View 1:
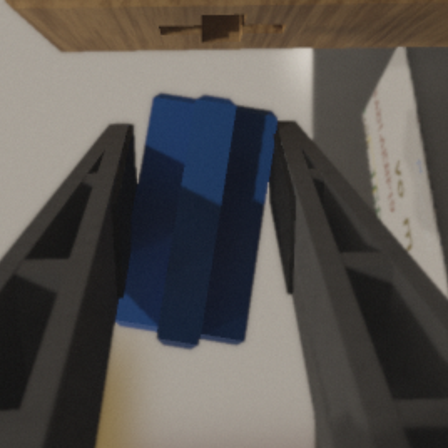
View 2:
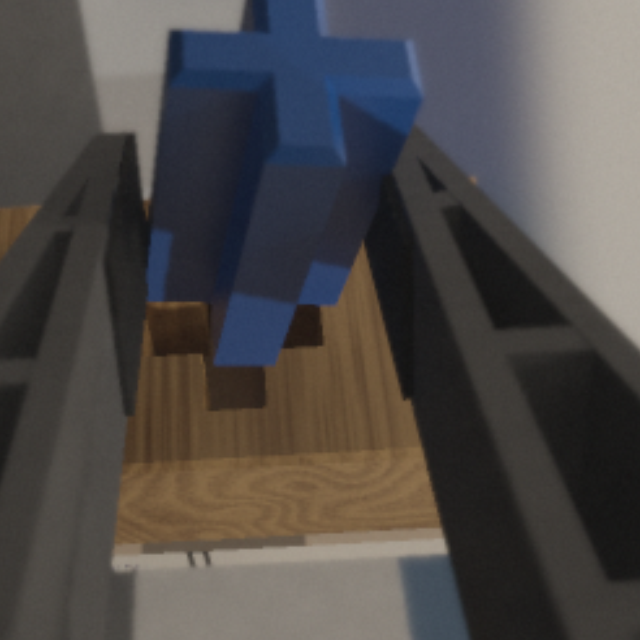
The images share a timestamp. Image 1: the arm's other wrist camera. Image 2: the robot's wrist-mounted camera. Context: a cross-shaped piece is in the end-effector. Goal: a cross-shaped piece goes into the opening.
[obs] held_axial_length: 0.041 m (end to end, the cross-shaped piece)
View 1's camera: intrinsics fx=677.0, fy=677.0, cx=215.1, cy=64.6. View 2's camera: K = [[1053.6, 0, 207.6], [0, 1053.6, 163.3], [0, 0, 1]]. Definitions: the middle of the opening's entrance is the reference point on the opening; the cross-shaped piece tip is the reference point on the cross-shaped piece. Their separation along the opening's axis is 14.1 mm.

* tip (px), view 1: (216, 102)
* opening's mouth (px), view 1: (222, 29)
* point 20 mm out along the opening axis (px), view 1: (224, 134)
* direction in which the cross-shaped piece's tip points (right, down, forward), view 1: [0.16, -0.97, 0.16]
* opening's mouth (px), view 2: (231, 324)
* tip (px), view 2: (238, 282)
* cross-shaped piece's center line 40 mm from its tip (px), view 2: (295, 61)
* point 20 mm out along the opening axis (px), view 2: (221, 246)
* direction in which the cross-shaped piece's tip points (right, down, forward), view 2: [-0.11, 0.59, 0.80]
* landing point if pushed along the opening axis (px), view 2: (243, 334)
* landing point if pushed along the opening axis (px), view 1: (214, 27)
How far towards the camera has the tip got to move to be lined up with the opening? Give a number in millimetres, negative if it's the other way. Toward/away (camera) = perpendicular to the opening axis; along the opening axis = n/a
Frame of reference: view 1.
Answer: -1.7
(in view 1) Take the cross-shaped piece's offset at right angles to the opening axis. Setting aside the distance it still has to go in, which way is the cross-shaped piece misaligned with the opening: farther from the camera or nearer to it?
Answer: Nearer
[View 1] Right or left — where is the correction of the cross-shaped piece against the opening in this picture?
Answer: Right
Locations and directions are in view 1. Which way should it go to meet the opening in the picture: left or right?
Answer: Right
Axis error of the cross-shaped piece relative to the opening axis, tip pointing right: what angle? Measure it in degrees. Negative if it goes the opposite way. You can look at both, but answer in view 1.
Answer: 10
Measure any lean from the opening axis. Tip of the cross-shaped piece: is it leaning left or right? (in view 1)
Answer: Right.
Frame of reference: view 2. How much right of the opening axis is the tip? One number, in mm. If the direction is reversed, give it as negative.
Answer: 1.4
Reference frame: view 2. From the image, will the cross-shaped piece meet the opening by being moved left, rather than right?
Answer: Yes
